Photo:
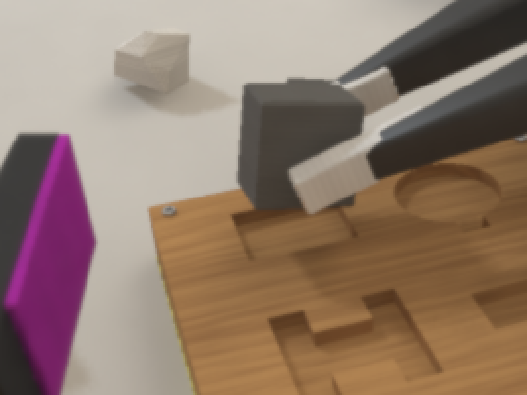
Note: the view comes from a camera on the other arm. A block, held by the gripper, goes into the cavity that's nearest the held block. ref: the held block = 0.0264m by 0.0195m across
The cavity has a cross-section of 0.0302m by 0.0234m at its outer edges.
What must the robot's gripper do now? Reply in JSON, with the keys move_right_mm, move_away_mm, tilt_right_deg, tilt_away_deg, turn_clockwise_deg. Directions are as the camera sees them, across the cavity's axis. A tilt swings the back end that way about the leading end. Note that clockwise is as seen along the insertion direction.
{"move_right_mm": -1.0, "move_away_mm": 6.2, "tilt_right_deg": -9, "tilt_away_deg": -11, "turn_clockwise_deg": 1}
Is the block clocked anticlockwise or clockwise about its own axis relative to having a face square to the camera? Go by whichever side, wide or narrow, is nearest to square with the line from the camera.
Anticlockwise
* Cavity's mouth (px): (292, 225)
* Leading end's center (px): (294, 196)
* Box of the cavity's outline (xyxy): [230, 192, 358, 261]
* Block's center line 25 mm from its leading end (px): (302, 104)
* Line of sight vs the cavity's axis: 56 degrees
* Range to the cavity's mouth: 26.6 cm
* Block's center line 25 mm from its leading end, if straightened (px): (286, 111)
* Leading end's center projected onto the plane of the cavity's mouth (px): (297, 237)
